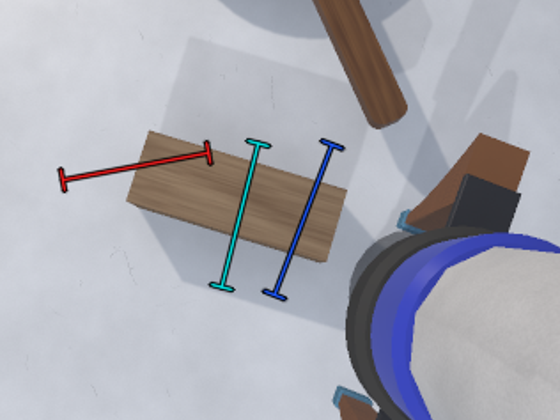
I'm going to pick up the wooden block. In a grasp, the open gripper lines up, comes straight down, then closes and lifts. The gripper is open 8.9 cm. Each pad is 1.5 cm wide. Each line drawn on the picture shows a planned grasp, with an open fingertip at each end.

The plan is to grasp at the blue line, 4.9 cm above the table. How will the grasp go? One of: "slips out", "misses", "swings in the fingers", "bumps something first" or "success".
misses
